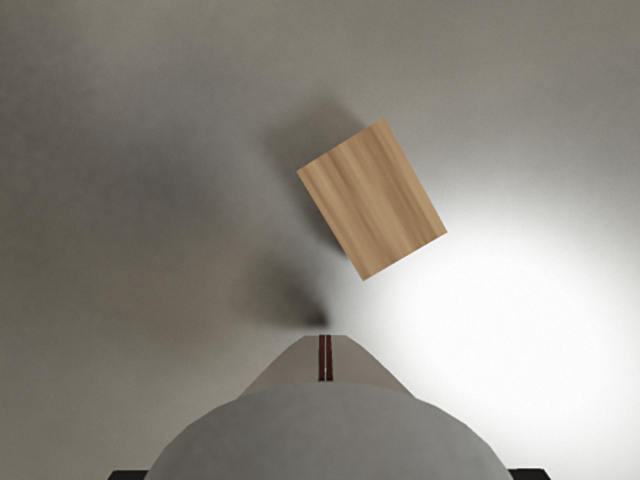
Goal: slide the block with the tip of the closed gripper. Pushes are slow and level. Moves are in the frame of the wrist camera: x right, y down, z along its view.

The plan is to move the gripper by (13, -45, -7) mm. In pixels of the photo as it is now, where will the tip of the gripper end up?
(358, 228)

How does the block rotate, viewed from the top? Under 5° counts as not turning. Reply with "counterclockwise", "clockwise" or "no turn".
counterclockwise

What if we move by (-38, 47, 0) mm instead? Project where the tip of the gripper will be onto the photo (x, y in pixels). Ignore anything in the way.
(231, 454)

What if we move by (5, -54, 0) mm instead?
(336, 208)
